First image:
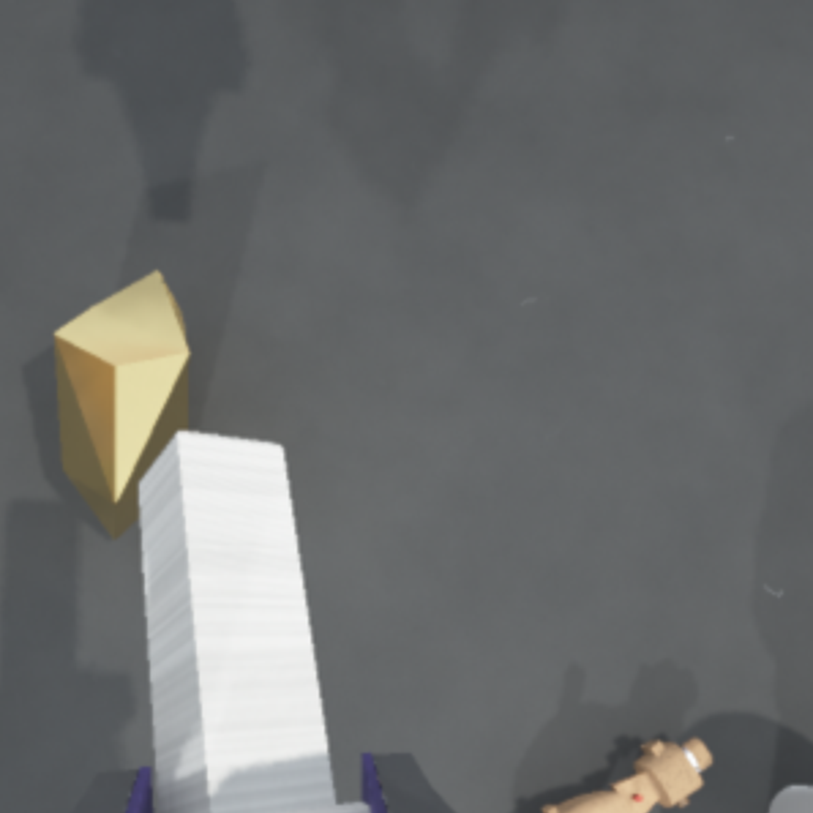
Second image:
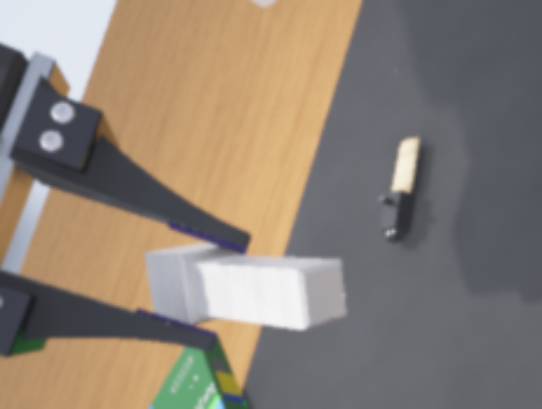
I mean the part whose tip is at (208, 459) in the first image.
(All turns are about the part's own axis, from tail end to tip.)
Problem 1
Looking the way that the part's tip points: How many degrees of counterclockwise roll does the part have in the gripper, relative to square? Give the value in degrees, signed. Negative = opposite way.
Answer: -28
